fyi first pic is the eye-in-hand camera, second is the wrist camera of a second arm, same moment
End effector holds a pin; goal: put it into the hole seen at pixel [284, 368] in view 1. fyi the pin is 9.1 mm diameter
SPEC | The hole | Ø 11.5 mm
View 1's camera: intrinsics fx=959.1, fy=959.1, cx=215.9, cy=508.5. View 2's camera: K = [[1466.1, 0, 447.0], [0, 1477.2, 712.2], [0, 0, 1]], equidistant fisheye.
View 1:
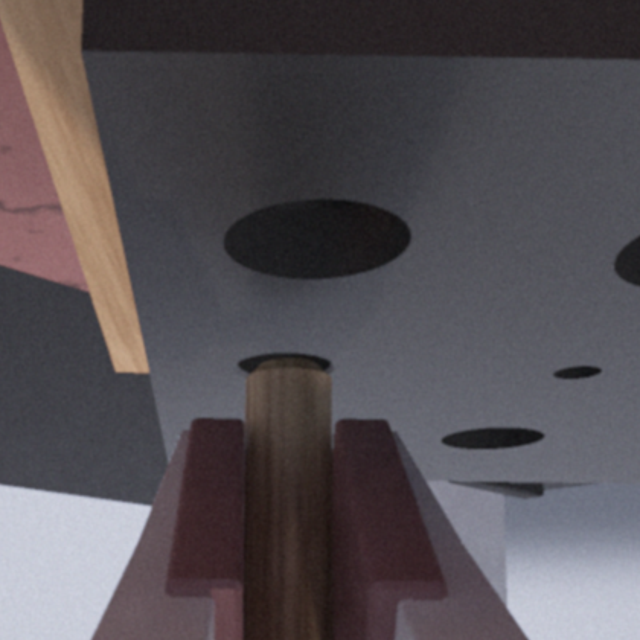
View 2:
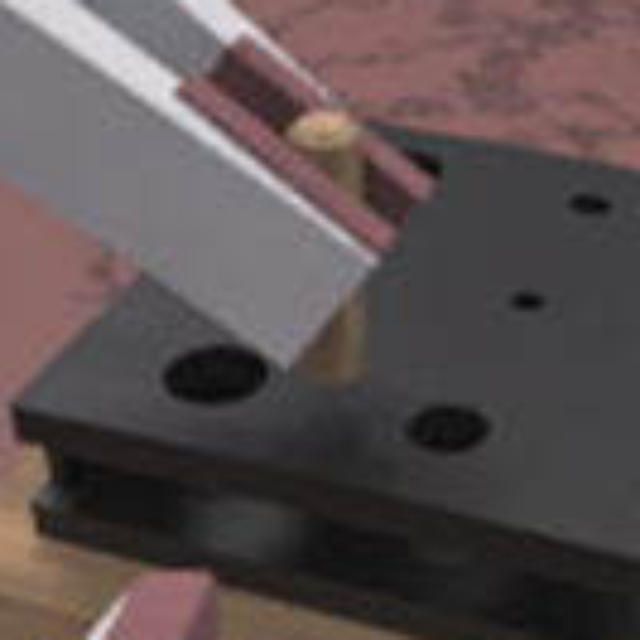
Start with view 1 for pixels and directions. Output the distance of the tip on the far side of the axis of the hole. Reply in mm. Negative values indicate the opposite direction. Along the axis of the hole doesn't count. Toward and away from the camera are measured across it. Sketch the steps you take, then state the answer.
View 1: tip at (288, 367), hole at (284, 368)
View 2: tip at (331, 373), hole at (447, 426)
Let g be the gap along the axis, d the offset away from view 1's camera, and s the offset to the right in view 1
s ≈ 0.5 mm
In view 1 it looks -0.1 mm out along the axis: 0.96 g + 0.3 d = -0.1
In view 2 it looks -16.3 mm across the axis (right is positive): 0.96 d + 0.26 s = -16.3
Solving: g = 5.2 mm, d = -17.1 mm
Answer: -17.1

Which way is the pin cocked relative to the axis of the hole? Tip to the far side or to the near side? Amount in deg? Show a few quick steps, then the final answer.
If it were straight, the pin would be seen about 73° from end-on
It's seen about 73° from end-on
Its rear end leans 73 - 73 = 0°
Answer: 0 deg
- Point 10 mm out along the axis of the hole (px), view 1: (284, 448)
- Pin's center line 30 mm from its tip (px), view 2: (324, 180)
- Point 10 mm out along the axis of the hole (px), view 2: (448, 366)
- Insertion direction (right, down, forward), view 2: [-0.02, 0.68, 0.73]
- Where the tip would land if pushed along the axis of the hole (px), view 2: (332, 403)
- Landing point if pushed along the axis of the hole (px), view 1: (288, 320)

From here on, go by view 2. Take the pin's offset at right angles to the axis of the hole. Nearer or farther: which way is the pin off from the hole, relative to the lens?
Farther

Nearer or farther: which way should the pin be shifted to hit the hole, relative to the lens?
Nearer
